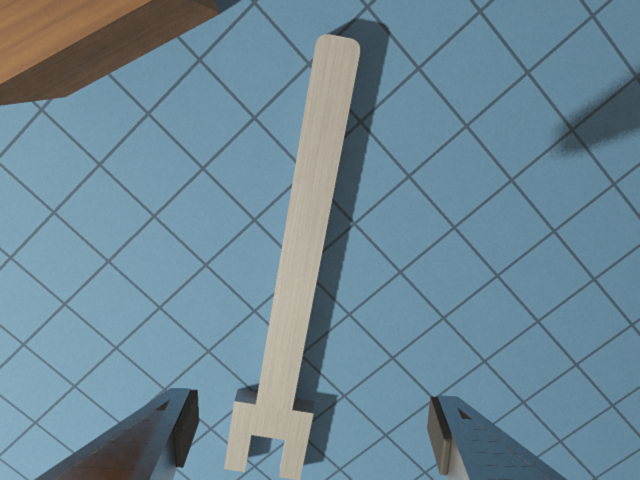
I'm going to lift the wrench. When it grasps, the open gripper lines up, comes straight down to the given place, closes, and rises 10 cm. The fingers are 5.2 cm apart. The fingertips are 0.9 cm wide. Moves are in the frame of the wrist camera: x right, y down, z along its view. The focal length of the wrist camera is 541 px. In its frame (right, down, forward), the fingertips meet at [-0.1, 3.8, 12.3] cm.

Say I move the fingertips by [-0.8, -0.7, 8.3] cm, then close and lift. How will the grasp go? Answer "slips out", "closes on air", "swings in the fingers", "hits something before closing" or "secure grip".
secure grip

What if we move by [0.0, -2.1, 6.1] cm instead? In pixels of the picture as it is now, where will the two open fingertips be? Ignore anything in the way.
[239, 288] and [392, 293]

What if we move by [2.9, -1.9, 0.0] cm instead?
[327, 322] and [556, 328]

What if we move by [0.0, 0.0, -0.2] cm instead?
[197, 408] and [430, 415]

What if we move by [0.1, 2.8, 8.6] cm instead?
[250, 410] and [385, 414]

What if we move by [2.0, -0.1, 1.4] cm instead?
[291, 386] and [497, 392]

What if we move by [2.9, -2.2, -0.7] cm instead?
[327, 310] and [569, 317]

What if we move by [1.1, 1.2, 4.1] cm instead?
[265, 405] and [437, 410]

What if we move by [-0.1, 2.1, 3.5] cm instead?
[222, 442] and [401, 447]
